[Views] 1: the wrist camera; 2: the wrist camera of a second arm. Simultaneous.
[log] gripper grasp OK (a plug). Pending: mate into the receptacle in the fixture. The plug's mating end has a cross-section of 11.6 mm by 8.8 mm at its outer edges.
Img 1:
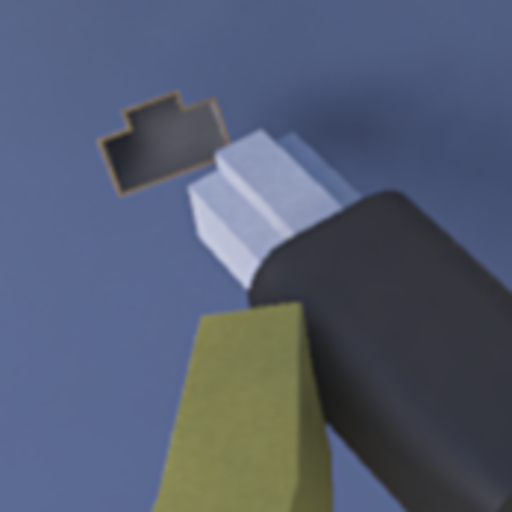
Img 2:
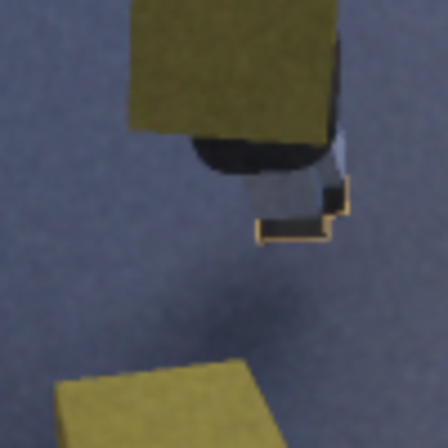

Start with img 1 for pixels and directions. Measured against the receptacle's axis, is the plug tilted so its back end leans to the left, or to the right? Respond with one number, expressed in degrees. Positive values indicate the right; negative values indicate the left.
17
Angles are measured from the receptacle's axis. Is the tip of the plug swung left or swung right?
It's swung left.
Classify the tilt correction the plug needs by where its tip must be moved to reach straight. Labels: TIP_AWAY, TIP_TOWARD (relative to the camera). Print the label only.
TIP_AWAY
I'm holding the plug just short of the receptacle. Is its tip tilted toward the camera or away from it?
Toward the camera.
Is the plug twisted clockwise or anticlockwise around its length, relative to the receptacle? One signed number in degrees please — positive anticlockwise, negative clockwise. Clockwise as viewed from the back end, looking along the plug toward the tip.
-5
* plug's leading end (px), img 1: (244, 182)
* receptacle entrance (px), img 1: (166, 147)
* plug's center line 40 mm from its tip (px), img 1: (506, 447)
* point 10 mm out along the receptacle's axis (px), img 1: (184, 202)
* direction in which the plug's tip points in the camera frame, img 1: [-0.64, -0.61, 0.48]
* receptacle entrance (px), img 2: (291, 198)
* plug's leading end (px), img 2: (290, 168)
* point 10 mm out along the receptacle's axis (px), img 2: (288, 129)
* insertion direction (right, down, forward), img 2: [0.10, 0.59, 0.80]
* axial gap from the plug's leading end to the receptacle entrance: 10.4 mm
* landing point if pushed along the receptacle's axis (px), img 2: (293, 239)
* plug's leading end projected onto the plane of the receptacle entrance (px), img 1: (222, 126)
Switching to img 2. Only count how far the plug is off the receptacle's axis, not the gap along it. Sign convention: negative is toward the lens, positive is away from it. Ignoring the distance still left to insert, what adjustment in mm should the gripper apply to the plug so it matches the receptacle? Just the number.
6.0
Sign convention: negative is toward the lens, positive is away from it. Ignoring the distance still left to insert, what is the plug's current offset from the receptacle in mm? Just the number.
-6.0
